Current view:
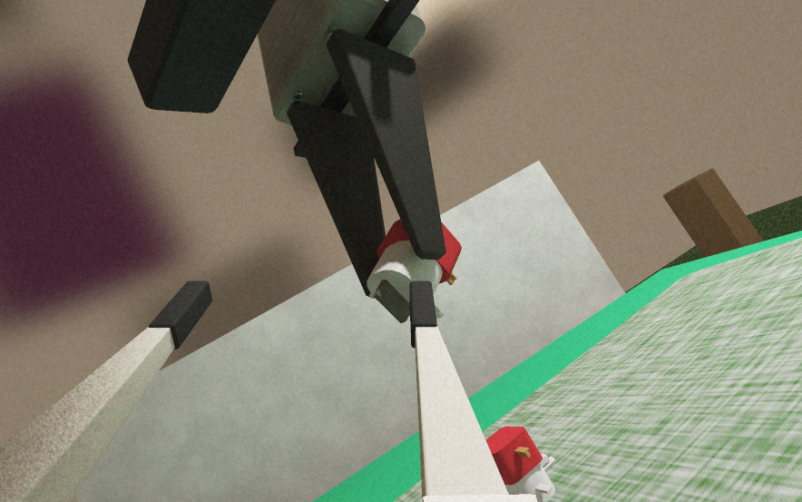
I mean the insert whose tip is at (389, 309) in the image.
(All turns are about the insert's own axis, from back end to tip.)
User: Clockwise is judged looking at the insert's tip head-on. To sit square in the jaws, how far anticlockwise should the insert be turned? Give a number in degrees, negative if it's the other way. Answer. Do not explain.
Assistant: +11
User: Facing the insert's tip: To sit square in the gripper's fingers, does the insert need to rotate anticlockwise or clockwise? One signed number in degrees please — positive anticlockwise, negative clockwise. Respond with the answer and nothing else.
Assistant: +11
